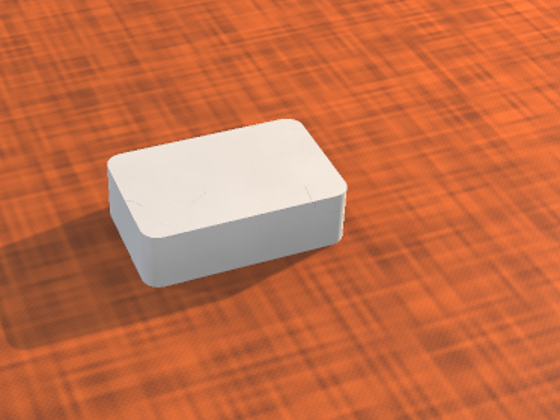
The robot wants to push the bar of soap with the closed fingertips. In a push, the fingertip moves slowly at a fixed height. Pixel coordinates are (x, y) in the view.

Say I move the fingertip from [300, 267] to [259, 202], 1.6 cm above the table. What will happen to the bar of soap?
It slides, and turns counterclockwise by about 10° (seen from above).
